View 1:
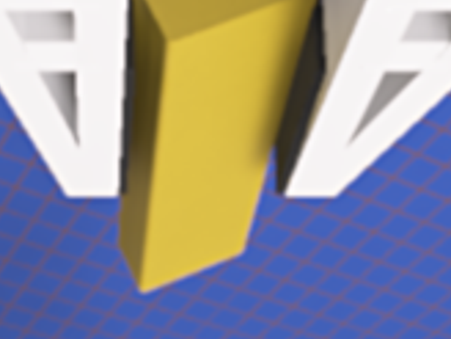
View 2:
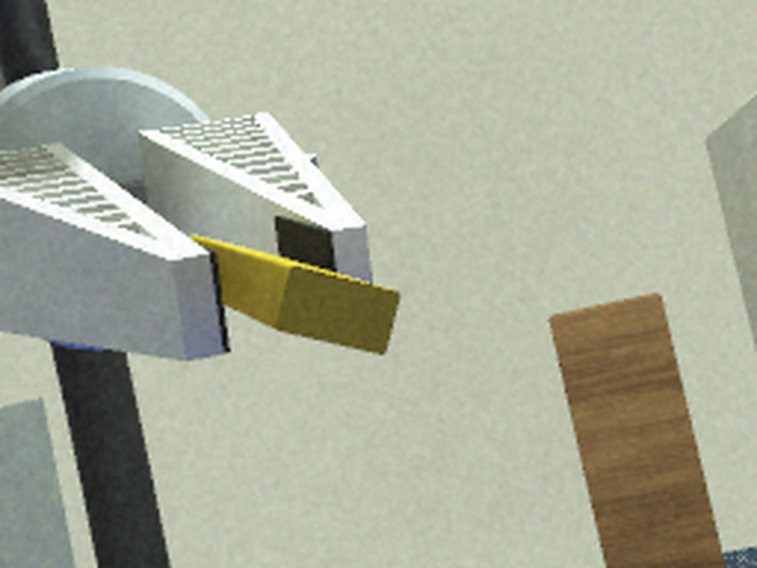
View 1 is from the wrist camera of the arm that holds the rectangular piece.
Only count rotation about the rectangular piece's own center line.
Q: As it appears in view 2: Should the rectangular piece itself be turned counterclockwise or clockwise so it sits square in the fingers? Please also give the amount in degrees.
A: Counterclockwise, 24 degrees

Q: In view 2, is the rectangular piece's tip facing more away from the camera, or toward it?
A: Toward

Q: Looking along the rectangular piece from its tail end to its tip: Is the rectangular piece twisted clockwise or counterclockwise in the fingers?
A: Counterclockwise
